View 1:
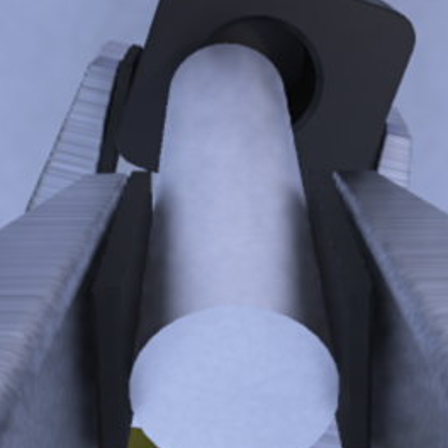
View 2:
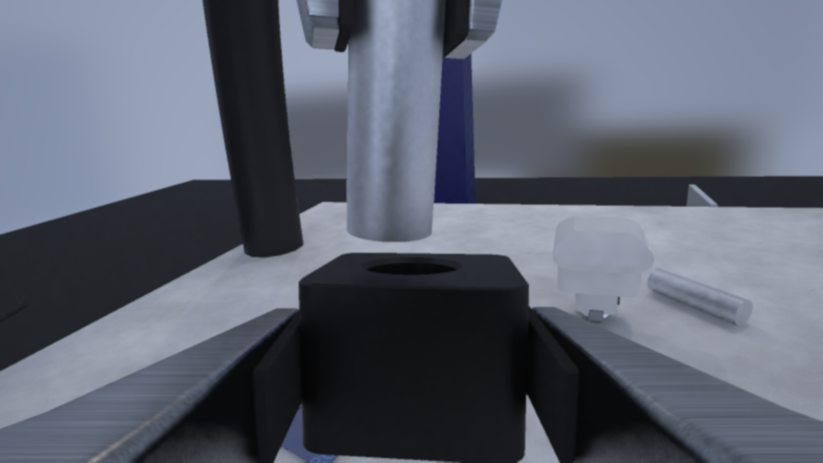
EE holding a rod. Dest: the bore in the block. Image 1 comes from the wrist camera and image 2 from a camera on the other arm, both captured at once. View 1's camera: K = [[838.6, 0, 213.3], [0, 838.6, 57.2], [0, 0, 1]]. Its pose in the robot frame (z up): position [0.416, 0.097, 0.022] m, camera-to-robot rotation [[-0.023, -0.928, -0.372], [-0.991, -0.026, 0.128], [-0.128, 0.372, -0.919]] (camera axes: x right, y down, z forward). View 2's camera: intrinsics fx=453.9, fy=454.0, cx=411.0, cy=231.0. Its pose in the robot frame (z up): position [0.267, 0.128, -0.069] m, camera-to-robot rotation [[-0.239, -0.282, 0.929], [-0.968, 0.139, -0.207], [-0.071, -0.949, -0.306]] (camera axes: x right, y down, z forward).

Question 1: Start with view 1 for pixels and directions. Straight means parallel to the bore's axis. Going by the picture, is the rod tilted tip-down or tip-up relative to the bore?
tip-up
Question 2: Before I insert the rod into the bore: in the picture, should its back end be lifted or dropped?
Lifted
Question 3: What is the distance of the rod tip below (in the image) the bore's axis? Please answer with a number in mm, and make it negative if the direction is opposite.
1
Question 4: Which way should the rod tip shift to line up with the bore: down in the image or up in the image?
up
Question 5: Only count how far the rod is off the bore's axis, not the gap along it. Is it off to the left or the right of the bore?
left
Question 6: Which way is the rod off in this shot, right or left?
It's off to the left.
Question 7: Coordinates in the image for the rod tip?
(226, 97)
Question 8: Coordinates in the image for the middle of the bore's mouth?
(256, 81)
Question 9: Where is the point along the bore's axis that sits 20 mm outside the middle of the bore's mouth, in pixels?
(261, 111)
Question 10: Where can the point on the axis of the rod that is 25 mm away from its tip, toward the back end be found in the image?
(228, 173)
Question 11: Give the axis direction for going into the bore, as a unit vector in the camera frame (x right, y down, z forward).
[0.01, -0.19, 0.98]
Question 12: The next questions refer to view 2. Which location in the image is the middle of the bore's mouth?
(411, 265)
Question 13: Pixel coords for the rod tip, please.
(389, 230)
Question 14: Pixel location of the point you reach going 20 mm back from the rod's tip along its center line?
(392, 135)
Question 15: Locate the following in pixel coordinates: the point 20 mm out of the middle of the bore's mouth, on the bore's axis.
(411, 174)
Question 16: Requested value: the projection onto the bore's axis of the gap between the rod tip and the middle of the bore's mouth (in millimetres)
8
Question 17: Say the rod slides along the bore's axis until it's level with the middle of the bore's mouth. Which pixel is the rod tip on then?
(389, 266)
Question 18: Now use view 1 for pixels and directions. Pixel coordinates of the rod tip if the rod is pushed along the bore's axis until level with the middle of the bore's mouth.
(226, 86)
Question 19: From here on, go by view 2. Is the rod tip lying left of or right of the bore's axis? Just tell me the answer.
left
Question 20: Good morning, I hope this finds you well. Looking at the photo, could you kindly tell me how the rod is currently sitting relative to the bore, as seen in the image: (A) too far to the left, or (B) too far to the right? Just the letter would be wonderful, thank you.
A
